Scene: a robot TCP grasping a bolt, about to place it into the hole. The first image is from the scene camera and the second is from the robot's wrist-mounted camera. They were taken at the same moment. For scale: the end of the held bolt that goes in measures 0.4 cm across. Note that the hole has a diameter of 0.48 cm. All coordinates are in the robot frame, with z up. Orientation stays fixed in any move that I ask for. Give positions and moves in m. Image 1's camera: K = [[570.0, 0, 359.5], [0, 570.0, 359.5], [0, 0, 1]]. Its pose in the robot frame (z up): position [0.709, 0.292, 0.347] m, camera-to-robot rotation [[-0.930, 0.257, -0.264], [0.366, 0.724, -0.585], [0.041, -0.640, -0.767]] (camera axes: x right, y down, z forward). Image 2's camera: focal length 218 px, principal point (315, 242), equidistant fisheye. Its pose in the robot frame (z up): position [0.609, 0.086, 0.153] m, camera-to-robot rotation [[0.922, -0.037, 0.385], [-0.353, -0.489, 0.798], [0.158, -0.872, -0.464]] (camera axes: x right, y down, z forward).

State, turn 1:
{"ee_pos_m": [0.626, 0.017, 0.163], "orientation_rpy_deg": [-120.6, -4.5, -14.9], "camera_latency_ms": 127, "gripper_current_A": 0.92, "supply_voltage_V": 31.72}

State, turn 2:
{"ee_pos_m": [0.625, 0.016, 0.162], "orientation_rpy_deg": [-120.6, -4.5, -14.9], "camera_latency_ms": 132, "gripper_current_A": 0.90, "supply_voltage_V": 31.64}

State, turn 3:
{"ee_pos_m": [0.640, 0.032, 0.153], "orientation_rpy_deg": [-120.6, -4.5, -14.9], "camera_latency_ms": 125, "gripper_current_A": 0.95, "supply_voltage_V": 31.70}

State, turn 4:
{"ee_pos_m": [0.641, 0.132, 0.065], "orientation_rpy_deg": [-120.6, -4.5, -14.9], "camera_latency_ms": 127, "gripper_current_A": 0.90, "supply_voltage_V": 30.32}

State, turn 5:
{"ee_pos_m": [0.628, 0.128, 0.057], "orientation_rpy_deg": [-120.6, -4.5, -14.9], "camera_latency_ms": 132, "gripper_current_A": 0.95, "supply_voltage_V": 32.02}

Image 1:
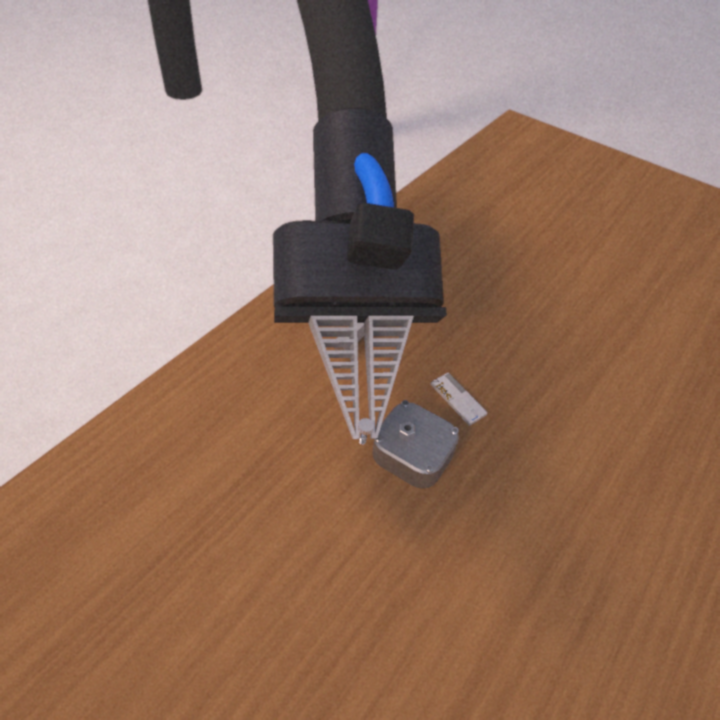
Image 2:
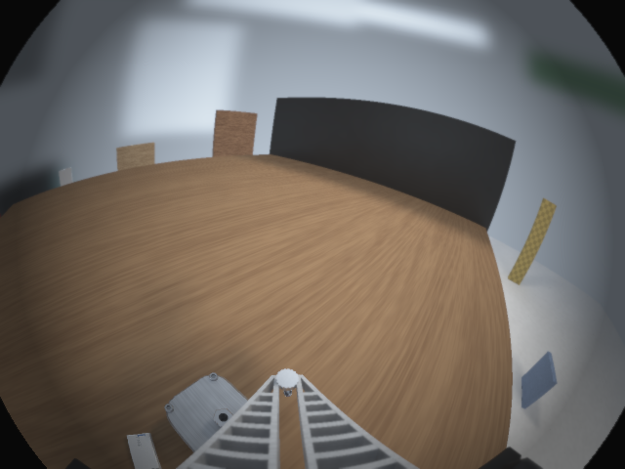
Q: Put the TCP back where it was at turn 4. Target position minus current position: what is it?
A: [0.013, 0.004, 0.008]
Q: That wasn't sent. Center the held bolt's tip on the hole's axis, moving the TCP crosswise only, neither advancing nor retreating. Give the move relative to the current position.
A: [-0.034, -0.005, 0.000]
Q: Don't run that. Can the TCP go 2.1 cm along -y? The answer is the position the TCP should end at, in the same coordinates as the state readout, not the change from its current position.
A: [0.628, 0.107, 0.057]
